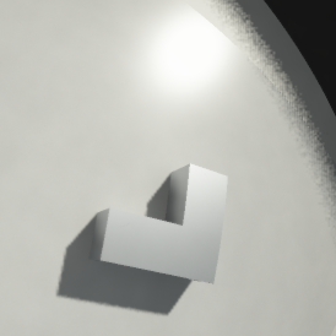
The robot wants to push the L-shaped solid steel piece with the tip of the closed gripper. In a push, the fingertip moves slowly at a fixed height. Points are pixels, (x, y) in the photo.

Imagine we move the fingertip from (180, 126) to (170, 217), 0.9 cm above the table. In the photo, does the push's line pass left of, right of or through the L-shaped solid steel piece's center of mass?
Through it

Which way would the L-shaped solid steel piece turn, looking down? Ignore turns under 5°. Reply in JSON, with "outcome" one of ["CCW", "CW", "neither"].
{"outcome": "neither"}
